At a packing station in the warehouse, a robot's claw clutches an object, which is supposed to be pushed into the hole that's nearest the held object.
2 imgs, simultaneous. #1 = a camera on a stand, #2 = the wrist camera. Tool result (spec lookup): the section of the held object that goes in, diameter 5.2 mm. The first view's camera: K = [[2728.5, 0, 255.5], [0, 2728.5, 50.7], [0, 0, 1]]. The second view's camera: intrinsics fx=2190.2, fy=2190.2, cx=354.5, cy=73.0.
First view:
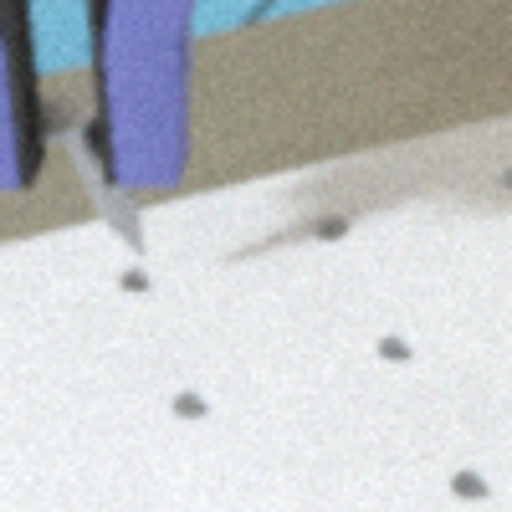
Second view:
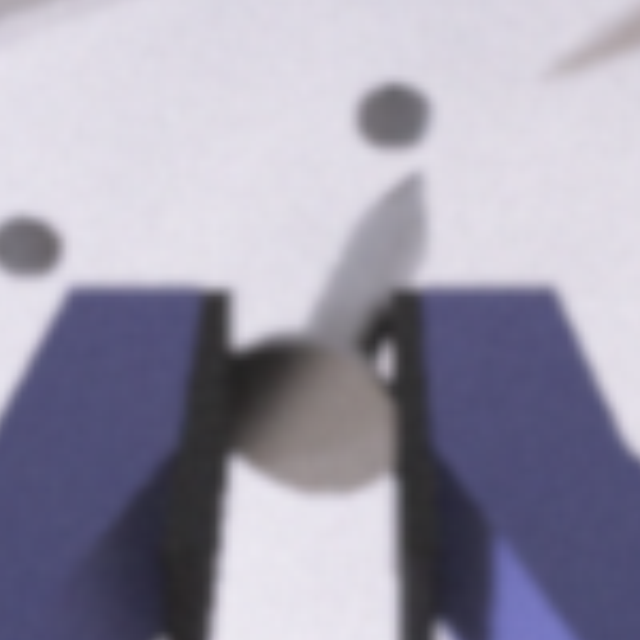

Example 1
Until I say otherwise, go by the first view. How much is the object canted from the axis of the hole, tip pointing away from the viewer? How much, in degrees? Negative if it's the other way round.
-3
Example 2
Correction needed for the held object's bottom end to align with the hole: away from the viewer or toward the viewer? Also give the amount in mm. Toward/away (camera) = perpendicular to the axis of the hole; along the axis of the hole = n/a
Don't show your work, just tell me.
2 mm away
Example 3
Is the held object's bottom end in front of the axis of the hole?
yes
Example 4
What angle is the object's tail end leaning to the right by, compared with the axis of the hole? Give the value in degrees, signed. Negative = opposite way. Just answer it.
-16
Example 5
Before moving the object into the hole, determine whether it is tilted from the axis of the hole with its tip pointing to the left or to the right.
right
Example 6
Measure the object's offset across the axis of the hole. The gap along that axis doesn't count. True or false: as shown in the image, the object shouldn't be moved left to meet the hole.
False
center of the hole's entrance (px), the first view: (137, 279)
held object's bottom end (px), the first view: (143, 256)
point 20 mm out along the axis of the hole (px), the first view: (119, 164)
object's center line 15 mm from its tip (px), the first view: (100, 173)
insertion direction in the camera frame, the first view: [0.10, 0.83, 0.55]
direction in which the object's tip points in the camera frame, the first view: [0.37, 0.79, 0.50]
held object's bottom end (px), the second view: (420, 173)
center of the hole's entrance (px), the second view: (394, 118)
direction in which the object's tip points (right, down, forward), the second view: [0.28, -0.50, 0.82]
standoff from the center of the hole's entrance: 5 mm
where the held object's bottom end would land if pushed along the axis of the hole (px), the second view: (418, 133)
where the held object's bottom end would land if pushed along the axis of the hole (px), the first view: (148, 285)
